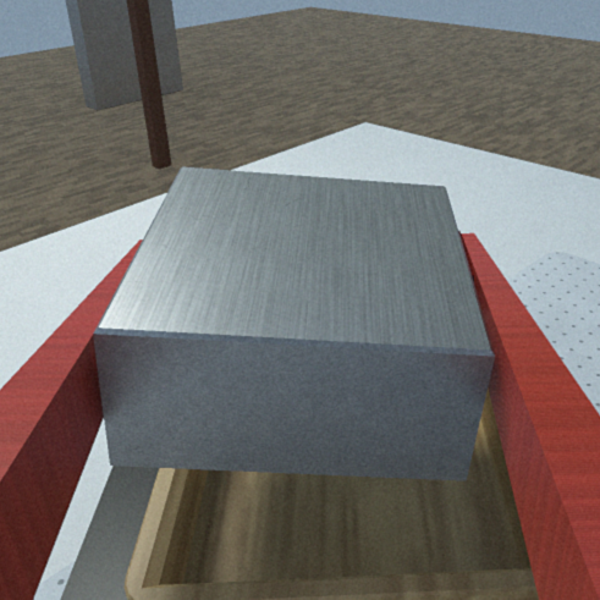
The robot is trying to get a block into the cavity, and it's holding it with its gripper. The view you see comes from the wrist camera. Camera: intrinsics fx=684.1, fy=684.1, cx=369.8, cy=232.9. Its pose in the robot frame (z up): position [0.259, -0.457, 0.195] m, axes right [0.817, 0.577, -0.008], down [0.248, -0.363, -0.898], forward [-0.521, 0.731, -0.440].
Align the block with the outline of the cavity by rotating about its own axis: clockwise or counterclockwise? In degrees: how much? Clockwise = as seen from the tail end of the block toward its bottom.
Counterclockwise, 1°
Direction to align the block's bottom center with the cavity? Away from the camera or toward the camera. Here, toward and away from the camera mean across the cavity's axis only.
Toward
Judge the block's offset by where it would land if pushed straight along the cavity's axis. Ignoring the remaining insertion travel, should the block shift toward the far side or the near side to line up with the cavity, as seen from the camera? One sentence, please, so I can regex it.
It should shift toward the near side.
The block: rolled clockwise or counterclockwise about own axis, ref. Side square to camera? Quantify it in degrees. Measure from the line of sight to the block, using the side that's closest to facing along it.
Clockwise, 1°
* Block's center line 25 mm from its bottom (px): (307, 253)
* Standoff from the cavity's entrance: 16 mm
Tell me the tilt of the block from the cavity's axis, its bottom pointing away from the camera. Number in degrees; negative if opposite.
3
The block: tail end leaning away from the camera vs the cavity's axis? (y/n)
No
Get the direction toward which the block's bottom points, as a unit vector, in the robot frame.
[-0.11, -0.02, -0.99]
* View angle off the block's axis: 50°
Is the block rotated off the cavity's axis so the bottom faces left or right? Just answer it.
Left
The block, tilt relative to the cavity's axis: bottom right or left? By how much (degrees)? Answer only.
Left, 6°
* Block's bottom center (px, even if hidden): (301, 361)
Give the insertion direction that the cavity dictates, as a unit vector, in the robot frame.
[0.00, 0.00, -1.00]
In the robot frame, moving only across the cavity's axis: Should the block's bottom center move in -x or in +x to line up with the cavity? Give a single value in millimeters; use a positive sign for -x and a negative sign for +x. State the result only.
-9
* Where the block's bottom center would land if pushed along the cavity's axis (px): (305, 423)
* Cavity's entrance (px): (350, 431)
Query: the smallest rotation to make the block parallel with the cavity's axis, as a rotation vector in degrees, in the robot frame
[1, -6, 0]
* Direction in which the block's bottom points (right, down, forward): [-0.09, 0.87, 0.48]
